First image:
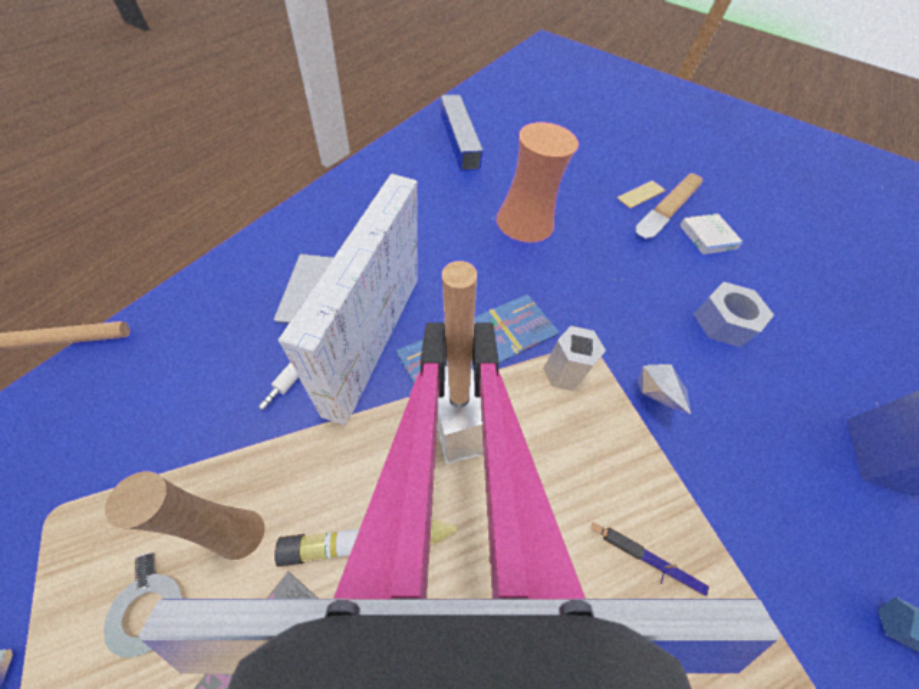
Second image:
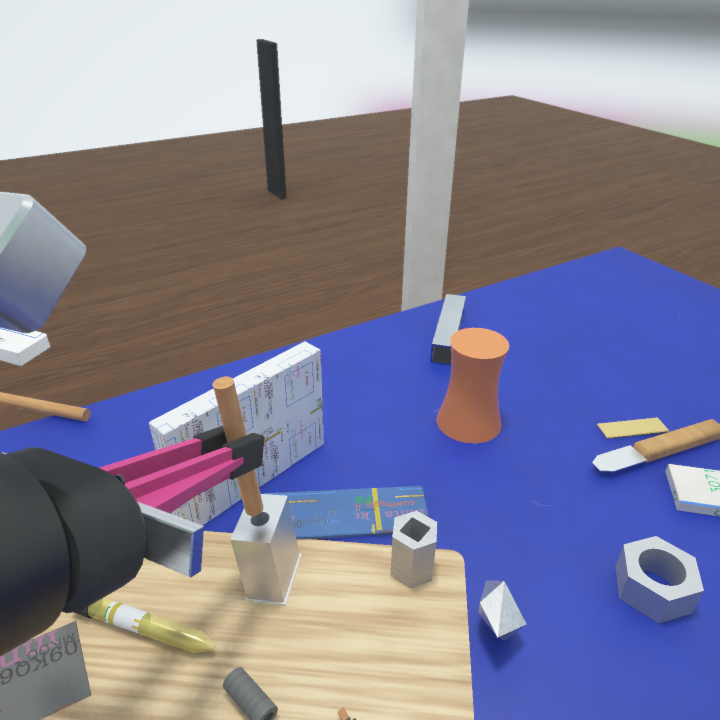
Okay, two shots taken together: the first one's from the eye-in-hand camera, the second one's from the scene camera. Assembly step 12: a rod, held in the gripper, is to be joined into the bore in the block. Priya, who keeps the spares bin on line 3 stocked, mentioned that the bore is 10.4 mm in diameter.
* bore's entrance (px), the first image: [459, 397]
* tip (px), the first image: [459, 393]
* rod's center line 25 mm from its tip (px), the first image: [459, 368]
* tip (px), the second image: [254, 509]
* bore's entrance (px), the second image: [259, 518]
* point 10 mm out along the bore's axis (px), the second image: [256, 505]
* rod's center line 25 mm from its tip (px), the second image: [245, 474]
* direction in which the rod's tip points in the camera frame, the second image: [0.08, 0.84, 0.54]
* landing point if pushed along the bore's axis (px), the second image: [257, 521]
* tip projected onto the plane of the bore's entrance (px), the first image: [459, 402]

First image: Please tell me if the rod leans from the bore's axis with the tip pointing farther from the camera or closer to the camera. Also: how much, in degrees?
0°

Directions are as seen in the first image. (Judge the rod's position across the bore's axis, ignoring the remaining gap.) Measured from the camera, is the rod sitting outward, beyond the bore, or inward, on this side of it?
Inward

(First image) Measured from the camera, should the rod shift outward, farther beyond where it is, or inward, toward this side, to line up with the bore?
Outward

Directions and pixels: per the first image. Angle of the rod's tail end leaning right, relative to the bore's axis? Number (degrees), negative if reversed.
0

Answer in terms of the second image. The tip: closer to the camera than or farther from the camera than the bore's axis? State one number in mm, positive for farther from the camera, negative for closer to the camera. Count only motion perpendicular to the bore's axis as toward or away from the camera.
-1.7

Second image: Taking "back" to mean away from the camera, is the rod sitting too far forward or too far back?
too far forward
